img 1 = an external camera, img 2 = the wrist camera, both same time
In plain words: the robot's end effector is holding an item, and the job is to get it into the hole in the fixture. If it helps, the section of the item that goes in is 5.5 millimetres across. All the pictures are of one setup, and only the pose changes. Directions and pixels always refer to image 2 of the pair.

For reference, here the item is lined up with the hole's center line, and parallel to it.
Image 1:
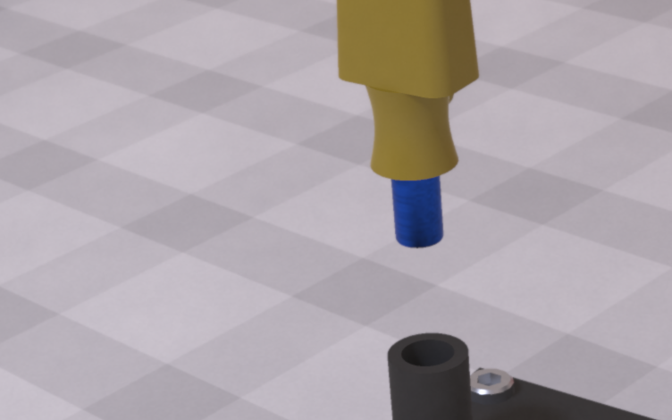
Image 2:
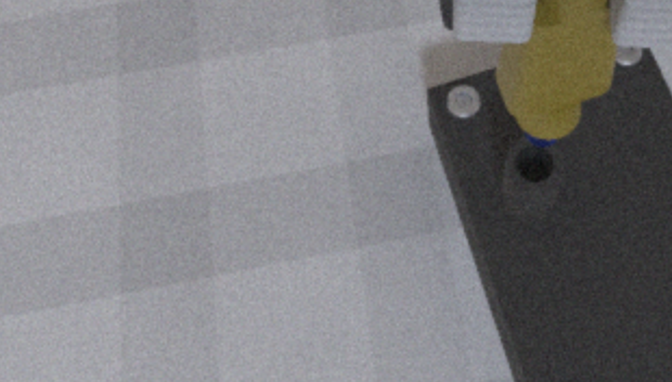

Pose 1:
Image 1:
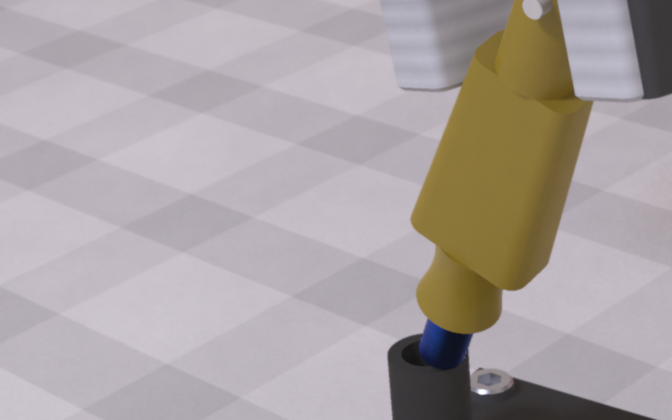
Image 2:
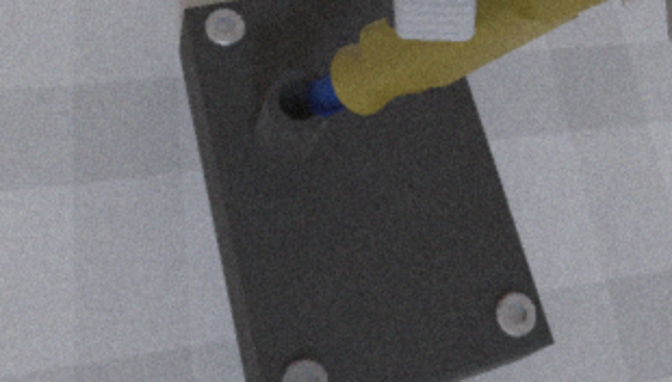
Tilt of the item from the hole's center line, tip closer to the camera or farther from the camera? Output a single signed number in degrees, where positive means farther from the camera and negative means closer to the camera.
-8
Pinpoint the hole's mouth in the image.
[300, 99]
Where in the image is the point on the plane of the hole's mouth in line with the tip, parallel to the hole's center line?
[319, 101]

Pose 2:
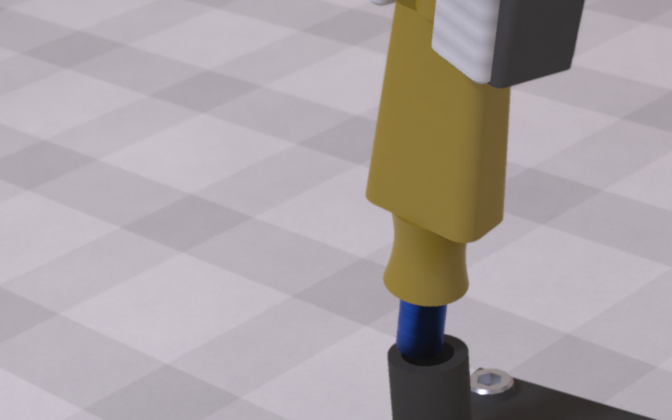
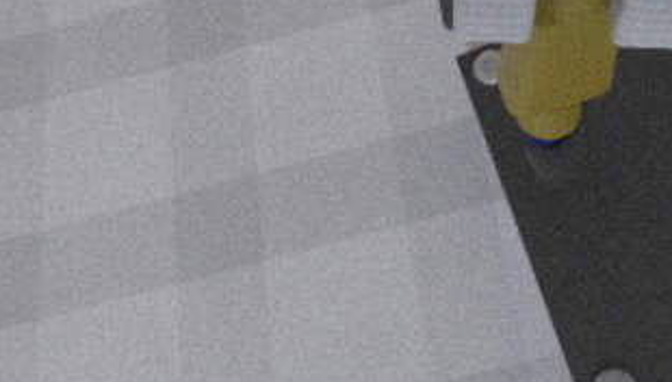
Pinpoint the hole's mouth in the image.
[549, 128]
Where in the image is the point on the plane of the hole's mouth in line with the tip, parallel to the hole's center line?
[542, 131]

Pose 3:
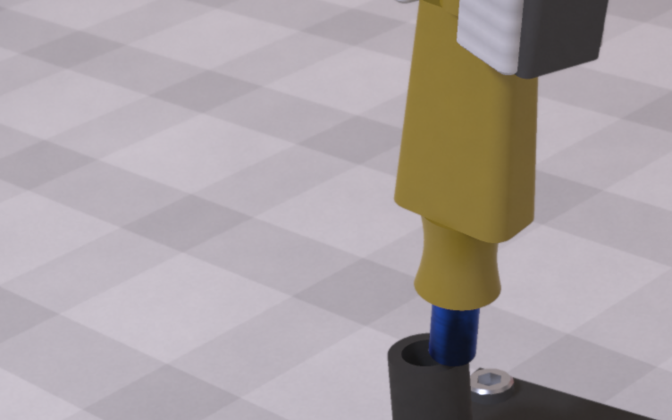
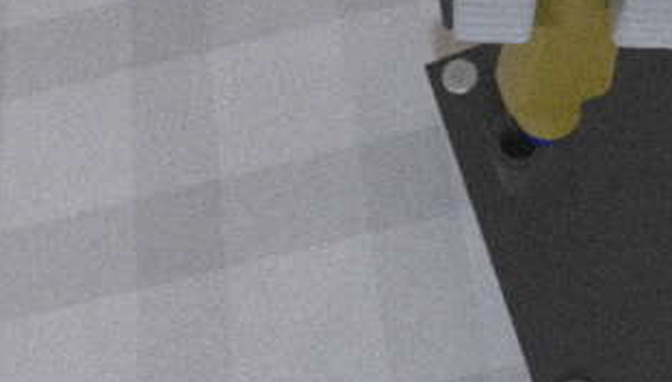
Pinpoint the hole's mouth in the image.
[518, 139]
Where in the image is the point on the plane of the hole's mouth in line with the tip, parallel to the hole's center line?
[542, 132]
